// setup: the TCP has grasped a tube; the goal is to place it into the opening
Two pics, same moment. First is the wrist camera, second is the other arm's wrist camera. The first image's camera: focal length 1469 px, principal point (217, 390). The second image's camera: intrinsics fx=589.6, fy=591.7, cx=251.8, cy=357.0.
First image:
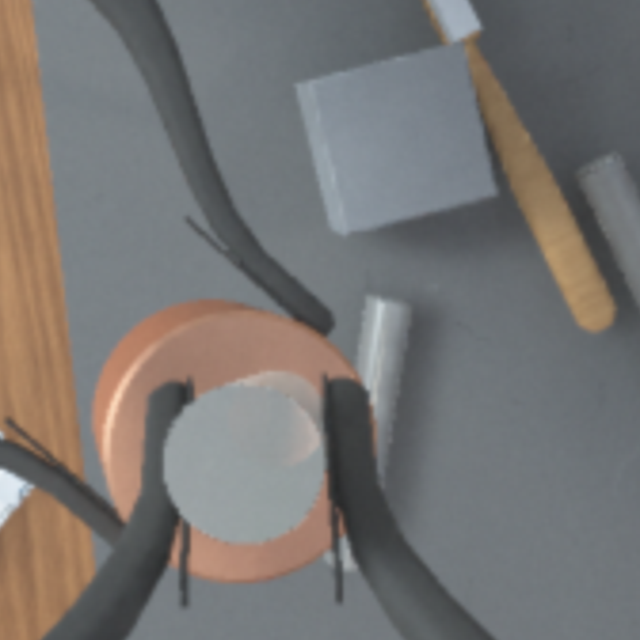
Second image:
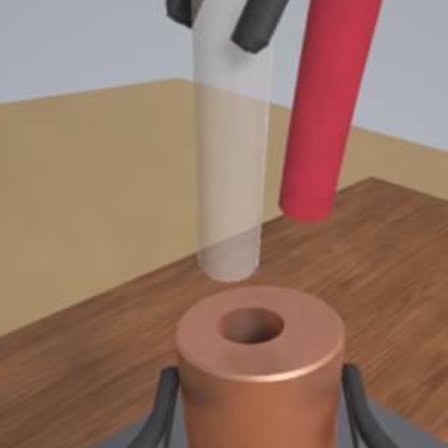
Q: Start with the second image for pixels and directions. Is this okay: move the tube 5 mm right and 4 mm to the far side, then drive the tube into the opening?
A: Not yet. Tilt the tube's tail end 4° left and 12° to the far side, pivoting on its tip. Then make that move, and push it straight in.
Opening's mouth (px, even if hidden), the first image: (254, 440)
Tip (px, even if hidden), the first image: (277, 418)
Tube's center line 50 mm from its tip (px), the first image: (263, 438)
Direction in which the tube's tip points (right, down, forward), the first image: [0.07, -0.03, 1.00]
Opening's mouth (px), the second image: (250, 325)
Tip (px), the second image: (228, 264)
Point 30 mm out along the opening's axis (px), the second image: (247, 220)
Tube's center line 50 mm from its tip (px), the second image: (232, 48)
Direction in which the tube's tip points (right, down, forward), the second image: [-0.05, 0.68, 0.74]
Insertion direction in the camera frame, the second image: [0.02, 0.81, 0.59]
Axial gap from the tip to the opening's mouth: 20 mm
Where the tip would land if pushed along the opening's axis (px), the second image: (232, 332)
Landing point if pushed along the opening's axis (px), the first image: (257, 403)
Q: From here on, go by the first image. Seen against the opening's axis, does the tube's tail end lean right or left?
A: Left
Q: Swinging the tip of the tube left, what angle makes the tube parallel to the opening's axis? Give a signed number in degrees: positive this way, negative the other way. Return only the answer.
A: 11
